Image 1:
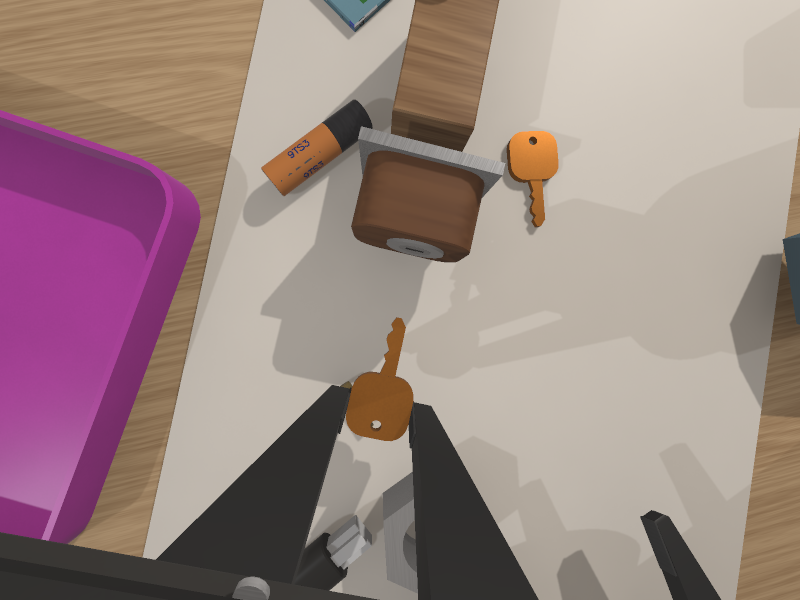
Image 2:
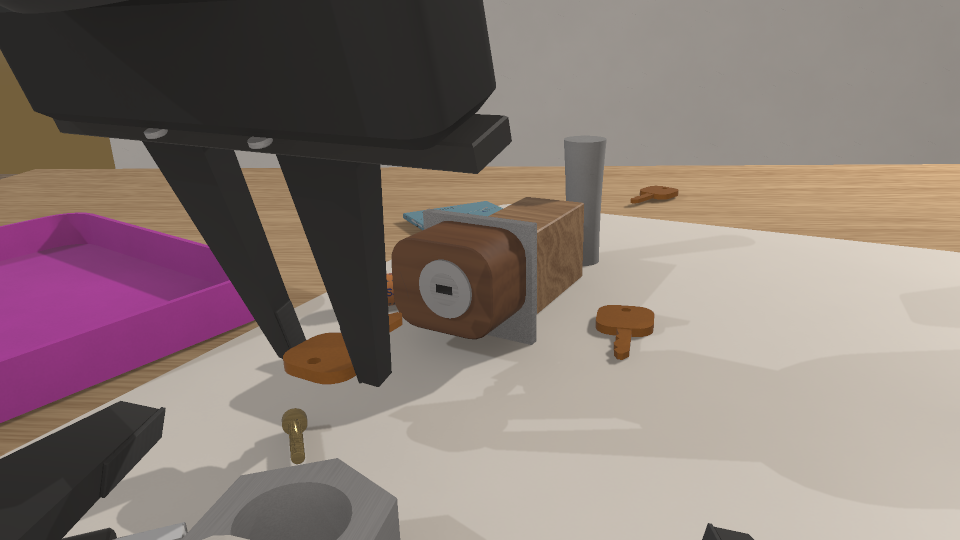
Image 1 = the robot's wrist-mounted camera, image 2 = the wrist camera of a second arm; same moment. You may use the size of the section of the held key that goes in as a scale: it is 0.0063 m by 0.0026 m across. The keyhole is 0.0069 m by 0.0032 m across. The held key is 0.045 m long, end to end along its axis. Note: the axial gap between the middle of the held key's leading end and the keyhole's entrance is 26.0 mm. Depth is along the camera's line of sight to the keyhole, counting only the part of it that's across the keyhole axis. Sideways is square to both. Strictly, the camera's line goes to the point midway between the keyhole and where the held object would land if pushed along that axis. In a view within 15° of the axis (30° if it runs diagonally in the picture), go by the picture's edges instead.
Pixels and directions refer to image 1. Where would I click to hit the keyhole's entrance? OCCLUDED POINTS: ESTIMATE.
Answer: (414, 250)
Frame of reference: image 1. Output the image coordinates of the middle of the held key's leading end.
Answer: (399, 317)
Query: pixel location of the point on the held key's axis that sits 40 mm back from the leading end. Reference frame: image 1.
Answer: (375, 424)
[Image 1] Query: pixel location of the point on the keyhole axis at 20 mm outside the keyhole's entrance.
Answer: (402, 302)
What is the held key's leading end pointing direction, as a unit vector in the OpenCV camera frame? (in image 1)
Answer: [0.21, -0.98, 0.05]
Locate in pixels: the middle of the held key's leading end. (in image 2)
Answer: (399, 316)
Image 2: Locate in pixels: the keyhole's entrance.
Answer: (444, 289)
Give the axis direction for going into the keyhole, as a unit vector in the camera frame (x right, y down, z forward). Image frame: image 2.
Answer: [0.51, -0.30, 0.81]
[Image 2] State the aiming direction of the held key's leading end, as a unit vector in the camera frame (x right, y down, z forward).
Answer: [0.50, -0.30, 0.81]
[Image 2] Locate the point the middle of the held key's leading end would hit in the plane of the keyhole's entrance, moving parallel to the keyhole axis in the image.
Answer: (443, 290)
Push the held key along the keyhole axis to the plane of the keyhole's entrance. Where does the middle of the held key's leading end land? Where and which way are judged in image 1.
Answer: (414, 250)
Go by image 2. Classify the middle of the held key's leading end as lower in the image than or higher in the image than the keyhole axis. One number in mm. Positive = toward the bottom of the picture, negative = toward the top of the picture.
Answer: 0
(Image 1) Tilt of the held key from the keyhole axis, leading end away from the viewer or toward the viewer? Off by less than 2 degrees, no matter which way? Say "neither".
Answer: neither
